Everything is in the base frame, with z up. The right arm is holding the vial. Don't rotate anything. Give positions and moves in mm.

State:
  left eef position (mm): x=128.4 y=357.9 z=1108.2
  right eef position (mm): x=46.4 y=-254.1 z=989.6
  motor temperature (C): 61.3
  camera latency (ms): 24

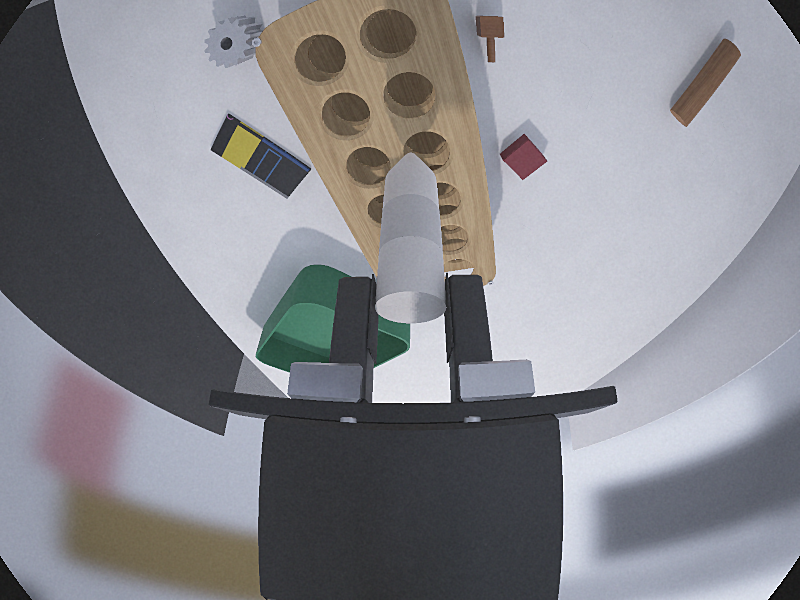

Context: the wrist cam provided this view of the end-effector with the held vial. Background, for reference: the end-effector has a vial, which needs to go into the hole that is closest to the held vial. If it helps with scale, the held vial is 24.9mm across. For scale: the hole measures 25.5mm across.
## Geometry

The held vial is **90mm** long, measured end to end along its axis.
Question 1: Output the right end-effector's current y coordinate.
-254.1
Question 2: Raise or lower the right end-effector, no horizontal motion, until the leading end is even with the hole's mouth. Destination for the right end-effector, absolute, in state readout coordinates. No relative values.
x=46.4 y=-254.1 z=987.1
